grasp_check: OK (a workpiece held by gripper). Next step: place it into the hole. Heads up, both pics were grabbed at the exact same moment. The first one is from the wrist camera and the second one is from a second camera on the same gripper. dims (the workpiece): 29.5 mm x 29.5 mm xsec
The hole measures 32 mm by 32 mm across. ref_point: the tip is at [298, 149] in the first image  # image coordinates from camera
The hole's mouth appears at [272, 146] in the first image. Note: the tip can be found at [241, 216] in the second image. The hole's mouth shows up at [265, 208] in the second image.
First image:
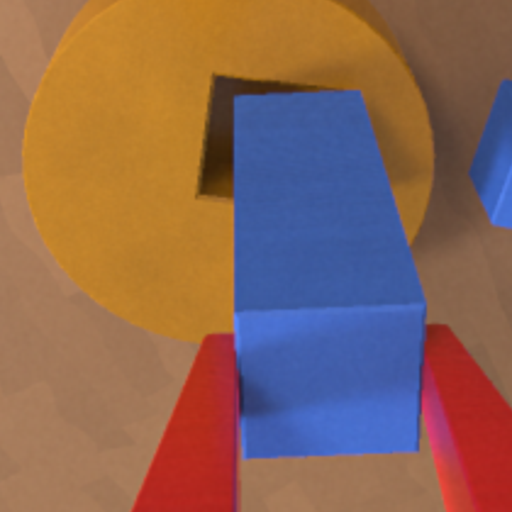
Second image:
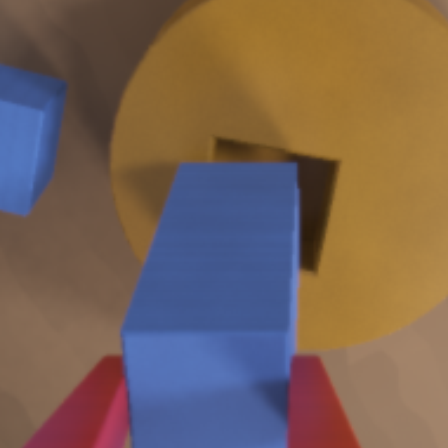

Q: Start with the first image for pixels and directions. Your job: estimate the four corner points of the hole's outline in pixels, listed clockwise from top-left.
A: [215, 76], [349, 94], [324, 212], [199, 196]
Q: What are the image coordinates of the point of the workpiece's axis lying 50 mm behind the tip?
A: [312, 254]
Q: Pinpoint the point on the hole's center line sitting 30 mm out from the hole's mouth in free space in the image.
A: [276, 203]
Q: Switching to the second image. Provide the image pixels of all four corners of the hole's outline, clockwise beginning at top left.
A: [213, 139], [337, 162], [313, 273], [196, 253]
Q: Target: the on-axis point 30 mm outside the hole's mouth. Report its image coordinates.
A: [259, 254]
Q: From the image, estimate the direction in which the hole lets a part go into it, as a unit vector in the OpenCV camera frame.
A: [0.00, -0.45, 0.89]
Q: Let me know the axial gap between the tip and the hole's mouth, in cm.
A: 0.38 cm
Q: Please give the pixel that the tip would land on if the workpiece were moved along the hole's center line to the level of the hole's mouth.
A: [241, 210]
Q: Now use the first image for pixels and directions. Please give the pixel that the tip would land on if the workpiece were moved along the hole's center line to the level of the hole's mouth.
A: [297, 143]
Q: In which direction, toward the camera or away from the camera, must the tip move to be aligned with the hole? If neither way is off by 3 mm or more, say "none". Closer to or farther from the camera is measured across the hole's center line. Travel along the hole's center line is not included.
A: none
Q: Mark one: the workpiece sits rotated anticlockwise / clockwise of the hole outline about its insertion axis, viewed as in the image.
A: anticlockwise
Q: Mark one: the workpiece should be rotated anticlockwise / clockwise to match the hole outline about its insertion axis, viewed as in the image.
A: clockwise
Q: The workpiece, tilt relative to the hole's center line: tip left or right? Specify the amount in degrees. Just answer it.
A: 0.0 degrees
